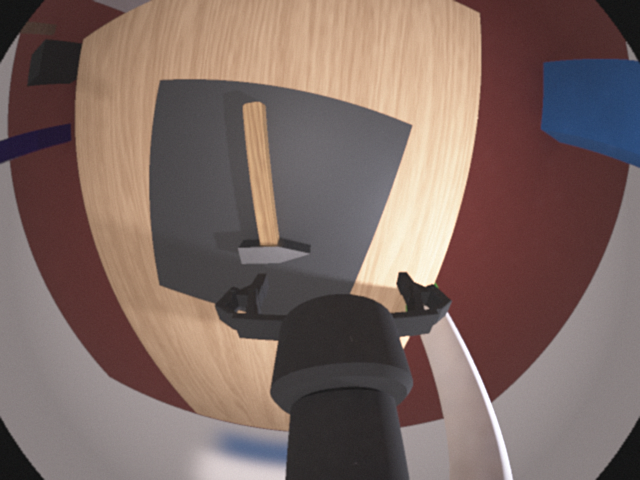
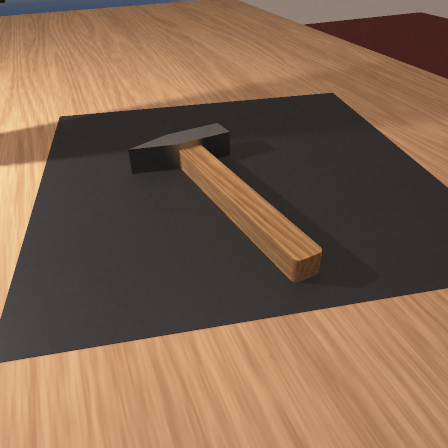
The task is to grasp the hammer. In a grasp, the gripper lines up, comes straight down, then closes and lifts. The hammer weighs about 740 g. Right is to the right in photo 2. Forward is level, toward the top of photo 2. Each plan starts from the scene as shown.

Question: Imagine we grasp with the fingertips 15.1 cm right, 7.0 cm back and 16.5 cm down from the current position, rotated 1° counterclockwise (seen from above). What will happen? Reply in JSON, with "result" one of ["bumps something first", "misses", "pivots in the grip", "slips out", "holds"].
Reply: {"result": "misses"}

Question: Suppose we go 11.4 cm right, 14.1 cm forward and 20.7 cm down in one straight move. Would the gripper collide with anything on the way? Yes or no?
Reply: Yes

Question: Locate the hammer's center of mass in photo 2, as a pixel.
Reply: [192, 152]
